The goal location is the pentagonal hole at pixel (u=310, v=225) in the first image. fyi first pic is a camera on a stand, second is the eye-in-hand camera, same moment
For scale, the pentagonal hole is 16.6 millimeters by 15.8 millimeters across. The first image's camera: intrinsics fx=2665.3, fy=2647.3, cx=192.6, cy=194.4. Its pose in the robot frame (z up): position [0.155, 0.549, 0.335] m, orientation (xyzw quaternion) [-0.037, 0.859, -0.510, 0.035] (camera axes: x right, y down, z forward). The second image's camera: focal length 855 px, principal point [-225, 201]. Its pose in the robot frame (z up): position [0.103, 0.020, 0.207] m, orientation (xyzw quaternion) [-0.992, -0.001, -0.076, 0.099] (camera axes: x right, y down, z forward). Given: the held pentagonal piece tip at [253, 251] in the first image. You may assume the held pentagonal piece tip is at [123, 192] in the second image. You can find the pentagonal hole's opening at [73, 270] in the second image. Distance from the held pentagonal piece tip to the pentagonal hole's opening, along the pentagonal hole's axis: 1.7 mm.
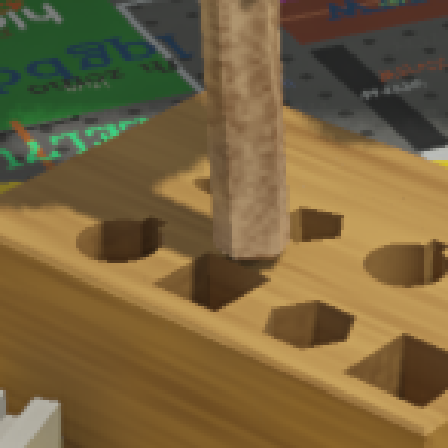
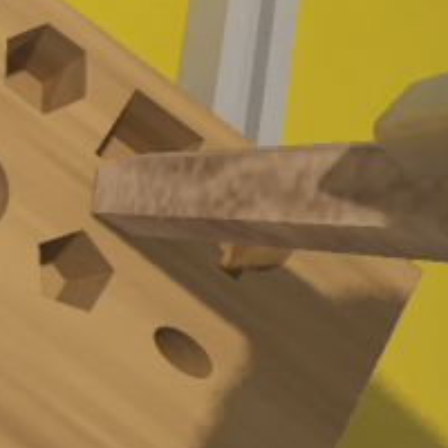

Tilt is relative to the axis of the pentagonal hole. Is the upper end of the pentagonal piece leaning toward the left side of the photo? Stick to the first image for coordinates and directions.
Yes
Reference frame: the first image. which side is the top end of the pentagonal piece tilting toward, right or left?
left
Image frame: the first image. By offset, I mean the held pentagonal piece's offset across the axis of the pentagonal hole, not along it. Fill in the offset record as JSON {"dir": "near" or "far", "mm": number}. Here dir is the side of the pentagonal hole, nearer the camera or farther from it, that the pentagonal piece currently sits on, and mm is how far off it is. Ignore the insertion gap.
{"dir": "near", "mm": 14.7}
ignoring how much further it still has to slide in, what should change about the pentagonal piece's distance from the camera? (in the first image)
make it farther
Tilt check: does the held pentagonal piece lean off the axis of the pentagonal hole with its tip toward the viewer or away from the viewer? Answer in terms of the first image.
Toward
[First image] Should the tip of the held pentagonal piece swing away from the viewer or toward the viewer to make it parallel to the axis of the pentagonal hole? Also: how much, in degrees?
Away, 12.5°
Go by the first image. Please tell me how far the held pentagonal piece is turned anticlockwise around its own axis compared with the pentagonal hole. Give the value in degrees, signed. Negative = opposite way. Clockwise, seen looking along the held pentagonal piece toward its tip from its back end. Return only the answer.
-6.8
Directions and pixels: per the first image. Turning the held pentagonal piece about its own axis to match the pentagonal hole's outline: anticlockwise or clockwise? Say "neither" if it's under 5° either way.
Anticlockwise
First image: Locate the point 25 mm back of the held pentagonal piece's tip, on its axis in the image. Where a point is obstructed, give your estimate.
[247, 139]
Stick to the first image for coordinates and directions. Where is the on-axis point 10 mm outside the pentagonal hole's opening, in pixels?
[310, 185]
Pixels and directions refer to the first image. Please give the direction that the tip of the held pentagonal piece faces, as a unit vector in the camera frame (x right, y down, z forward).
[0.06, 0.96, 0.28]
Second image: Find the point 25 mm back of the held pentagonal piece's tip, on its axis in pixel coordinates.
[211, 193]
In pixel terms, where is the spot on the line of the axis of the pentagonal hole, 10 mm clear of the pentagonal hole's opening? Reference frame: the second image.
[100, 263]
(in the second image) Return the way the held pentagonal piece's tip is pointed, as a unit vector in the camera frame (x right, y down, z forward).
[-0.21, -0.02, 0.98]
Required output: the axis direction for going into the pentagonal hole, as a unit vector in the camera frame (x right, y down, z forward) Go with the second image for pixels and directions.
[-0.15, 0.20, 0.97]
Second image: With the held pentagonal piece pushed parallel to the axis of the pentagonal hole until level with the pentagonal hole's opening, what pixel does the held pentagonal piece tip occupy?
[119, 194]
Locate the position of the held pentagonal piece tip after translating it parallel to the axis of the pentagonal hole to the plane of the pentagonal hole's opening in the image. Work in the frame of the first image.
[253, 258]
